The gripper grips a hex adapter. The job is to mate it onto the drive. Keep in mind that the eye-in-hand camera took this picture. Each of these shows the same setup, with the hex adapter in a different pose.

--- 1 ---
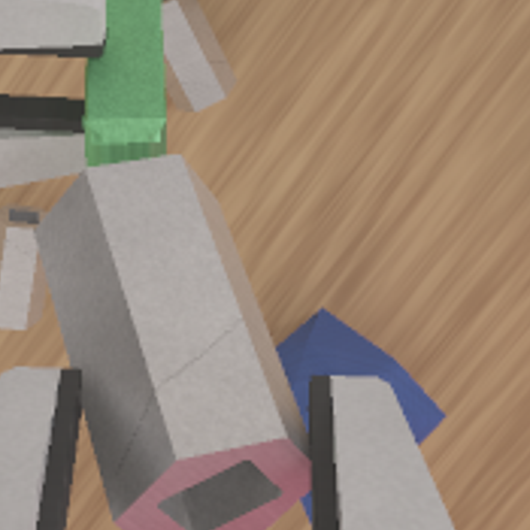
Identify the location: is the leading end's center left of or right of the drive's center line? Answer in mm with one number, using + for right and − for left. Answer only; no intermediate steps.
0.0
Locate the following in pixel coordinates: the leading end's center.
(126, 213)
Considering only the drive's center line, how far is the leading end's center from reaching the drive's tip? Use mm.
9.0 mm

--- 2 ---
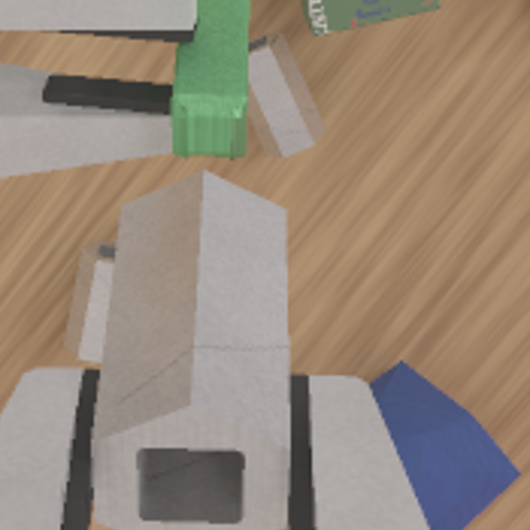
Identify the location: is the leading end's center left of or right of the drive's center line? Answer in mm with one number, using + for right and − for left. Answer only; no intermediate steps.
0.0
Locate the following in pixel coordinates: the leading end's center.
(203, 242)
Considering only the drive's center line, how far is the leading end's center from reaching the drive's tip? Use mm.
21.2 mm

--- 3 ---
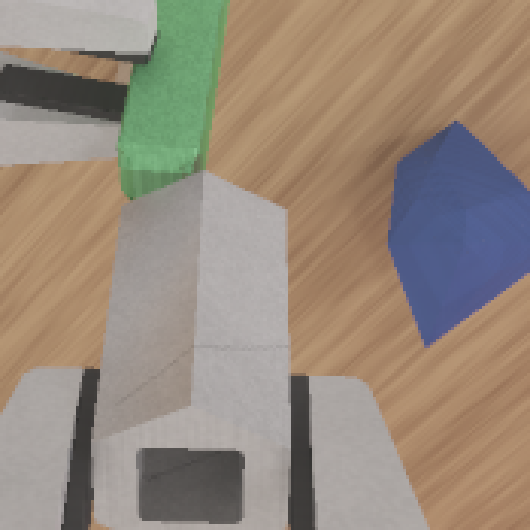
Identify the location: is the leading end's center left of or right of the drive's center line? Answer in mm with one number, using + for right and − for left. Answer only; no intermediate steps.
6.1
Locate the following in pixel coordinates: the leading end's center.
(203, 242)
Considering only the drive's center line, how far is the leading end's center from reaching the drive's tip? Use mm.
4.9 mm

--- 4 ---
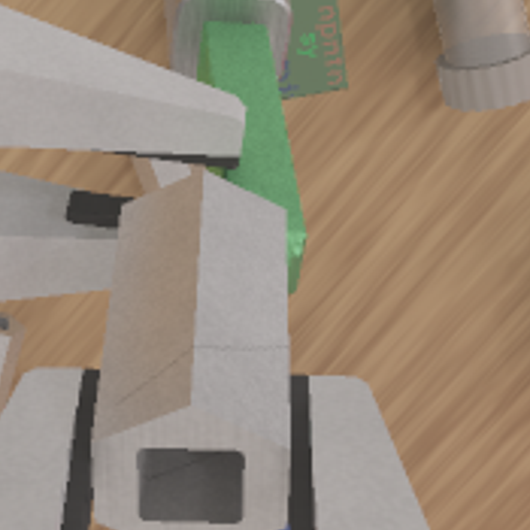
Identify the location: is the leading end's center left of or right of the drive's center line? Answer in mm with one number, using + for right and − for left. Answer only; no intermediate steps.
-6.6
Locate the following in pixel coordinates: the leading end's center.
(203, 242)
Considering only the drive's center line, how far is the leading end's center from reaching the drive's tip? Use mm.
3.7 mm

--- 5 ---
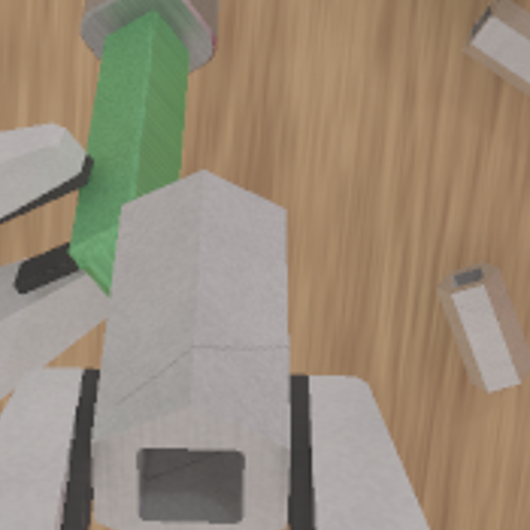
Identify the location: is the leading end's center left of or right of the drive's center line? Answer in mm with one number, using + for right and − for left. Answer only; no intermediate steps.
9.4
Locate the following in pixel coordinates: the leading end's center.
(203, 242)
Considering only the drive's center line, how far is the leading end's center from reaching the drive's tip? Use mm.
5.7 mm

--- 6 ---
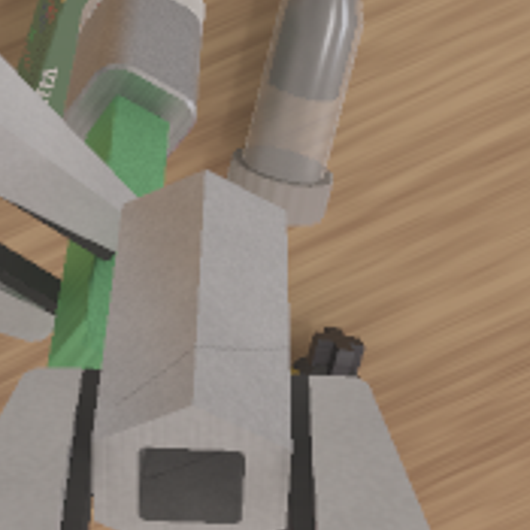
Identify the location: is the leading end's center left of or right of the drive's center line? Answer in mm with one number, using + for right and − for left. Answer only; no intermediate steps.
11.0
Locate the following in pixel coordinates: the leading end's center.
(203, 242)
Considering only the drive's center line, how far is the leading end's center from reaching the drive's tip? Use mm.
0.5 mm
